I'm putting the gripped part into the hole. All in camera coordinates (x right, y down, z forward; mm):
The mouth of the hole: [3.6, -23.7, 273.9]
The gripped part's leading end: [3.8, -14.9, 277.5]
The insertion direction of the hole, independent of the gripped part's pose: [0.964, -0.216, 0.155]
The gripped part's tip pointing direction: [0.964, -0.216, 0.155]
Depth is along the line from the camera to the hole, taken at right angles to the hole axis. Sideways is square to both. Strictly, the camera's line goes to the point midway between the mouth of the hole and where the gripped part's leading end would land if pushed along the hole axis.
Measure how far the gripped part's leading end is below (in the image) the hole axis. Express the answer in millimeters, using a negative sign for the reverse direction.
9

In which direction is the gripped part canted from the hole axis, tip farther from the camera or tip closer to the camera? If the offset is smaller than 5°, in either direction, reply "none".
none

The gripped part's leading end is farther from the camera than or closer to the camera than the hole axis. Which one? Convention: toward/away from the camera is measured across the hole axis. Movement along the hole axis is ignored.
Farther
